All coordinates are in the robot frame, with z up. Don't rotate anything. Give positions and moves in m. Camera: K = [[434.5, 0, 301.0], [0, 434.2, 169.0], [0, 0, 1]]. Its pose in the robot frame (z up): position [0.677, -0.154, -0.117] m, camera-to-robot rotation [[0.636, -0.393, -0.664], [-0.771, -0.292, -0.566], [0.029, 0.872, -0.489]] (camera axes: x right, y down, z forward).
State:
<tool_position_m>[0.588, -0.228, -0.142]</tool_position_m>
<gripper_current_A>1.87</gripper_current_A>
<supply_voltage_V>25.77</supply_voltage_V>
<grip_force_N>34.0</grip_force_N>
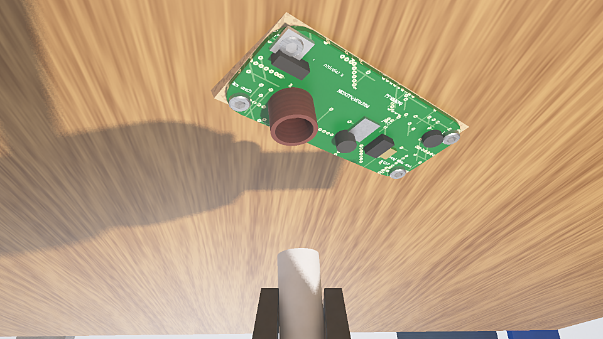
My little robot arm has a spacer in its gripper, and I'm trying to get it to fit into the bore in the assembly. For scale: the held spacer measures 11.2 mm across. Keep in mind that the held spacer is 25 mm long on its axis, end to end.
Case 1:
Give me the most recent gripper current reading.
1.87 A

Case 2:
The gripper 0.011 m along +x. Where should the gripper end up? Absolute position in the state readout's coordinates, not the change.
[0.599, -0.228, -0.142]

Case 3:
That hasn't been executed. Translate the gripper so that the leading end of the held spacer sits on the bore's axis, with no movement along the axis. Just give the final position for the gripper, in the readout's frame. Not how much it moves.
[0.597, -0.224, -0.143]
